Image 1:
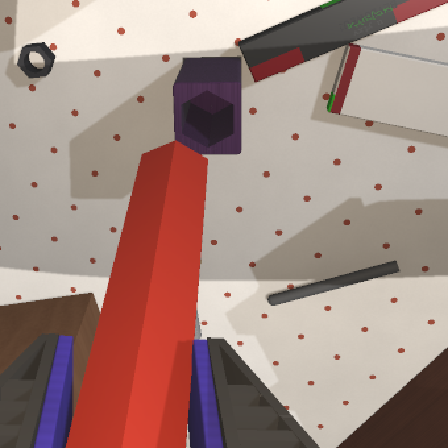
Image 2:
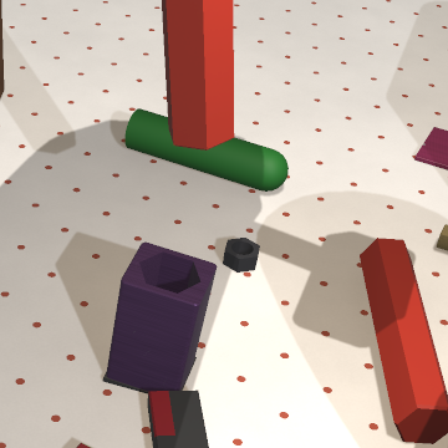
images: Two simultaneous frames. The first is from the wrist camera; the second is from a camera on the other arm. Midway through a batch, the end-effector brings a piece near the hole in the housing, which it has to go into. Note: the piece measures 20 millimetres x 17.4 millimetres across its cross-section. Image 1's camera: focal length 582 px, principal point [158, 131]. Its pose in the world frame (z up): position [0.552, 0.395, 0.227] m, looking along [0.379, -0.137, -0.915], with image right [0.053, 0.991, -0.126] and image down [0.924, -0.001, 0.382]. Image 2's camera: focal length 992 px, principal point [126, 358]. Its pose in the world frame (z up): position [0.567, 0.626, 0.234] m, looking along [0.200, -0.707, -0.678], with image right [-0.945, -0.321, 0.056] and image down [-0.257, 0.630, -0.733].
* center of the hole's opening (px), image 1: [207, 119]
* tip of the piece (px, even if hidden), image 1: [174, 170]
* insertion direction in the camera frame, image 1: [0.13, -0.31, 0.94]
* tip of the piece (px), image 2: [201, 135]
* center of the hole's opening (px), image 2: [170, 272]
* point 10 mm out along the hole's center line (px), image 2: [175, 247]
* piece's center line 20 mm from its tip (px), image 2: [198, 69]
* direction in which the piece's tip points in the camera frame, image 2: [0.08, 0.76, 0.64]
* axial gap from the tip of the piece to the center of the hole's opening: 46 mm
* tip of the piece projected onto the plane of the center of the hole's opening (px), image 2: [175, 260]
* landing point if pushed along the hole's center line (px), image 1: [188, 119]

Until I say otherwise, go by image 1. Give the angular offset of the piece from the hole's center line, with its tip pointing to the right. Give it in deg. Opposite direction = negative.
-3

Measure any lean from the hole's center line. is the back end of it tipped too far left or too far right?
right

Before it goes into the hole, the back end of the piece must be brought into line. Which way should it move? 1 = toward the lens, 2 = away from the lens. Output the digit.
1

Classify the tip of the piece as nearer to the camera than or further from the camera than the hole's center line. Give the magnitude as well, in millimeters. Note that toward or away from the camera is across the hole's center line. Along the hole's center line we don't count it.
2 mm further

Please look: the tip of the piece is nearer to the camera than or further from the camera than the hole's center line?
further

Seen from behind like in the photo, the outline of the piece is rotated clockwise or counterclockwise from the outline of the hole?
clockwise

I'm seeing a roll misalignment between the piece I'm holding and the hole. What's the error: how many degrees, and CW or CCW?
5° CW
